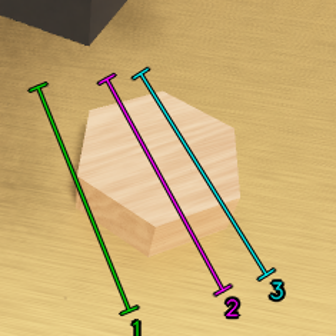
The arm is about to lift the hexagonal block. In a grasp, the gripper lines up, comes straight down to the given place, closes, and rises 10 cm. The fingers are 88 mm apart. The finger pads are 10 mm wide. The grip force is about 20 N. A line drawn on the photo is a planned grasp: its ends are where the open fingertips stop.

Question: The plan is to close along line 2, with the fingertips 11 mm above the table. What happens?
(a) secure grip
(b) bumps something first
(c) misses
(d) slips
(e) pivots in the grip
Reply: a
